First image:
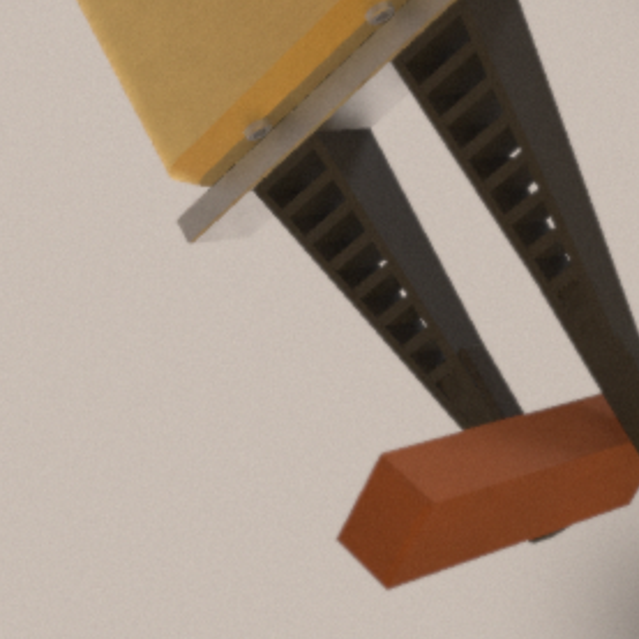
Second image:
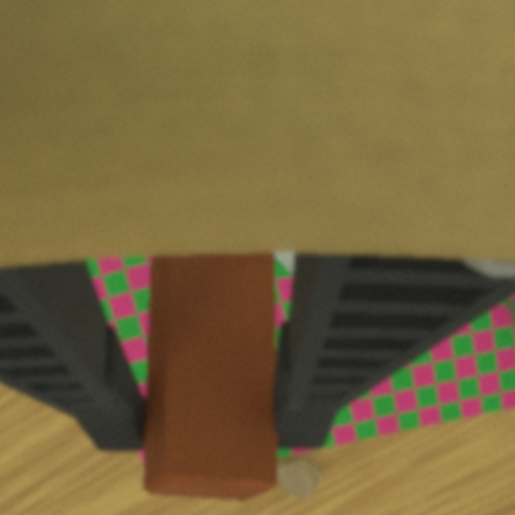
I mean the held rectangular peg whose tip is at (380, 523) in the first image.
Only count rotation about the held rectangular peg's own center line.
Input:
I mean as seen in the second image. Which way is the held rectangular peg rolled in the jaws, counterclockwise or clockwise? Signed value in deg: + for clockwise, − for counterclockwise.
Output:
22

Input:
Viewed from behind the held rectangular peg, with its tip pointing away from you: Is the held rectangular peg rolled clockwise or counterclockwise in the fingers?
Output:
clockwise

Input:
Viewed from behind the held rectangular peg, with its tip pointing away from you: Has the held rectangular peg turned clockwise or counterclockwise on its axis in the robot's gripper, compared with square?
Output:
clockwise

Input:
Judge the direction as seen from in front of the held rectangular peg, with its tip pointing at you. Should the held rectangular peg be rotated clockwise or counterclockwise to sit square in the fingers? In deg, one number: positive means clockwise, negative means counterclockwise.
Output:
22
